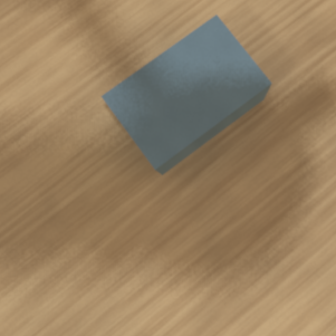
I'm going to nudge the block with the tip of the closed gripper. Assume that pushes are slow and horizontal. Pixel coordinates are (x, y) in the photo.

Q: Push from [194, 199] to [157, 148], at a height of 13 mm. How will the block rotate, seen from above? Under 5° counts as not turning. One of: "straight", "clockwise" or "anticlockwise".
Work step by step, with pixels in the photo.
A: In the photo, it goes mostly up.
The center of mass is at [188, 98].
The push's line passes left of the center of mass.
Pushing up, left of the center of mass, turns it clockwise.
Answer: clockwise
